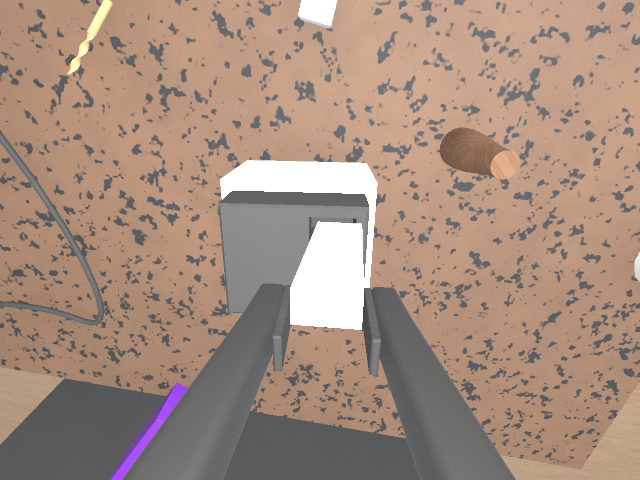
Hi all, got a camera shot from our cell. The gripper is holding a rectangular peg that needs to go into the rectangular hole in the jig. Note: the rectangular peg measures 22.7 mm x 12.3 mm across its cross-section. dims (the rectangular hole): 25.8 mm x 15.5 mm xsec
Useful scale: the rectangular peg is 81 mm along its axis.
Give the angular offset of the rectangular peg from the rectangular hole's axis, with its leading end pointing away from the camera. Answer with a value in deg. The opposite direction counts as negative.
3

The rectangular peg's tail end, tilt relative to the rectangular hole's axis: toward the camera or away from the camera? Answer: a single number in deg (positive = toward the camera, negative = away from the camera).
3

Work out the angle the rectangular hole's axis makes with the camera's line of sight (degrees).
20°

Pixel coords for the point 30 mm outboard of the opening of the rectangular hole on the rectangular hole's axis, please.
x=332, y=252

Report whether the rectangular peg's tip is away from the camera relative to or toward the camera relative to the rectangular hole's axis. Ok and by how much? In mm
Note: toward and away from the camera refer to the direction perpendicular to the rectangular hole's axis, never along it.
toward, 2.4 mm

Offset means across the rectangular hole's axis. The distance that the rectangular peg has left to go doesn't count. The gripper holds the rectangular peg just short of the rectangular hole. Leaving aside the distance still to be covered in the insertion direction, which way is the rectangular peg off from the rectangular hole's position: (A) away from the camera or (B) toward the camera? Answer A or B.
B

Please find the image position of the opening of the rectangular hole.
x=332, y=231

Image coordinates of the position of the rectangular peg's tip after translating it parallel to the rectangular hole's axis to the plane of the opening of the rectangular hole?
x=339, y=226

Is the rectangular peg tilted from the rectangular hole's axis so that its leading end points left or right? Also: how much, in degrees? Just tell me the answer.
right, 4°

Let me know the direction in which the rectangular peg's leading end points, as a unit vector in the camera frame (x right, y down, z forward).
[0.10, -0.31, 0.94]

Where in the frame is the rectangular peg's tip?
x=339, y=233

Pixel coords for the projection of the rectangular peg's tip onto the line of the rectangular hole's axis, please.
x=332, y=238

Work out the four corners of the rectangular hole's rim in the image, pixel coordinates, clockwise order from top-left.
x=309, y=217, x=356, y=218, x=355, y=244, x=308, y=243

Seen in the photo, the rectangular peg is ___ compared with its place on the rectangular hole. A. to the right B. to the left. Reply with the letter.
A

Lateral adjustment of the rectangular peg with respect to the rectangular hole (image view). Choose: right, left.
Left

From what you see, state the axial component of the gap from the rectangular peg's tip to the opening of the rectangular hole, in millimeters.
10.7 mm

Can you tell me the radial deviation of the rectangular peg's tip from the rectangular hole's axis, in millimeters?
4.5 mm
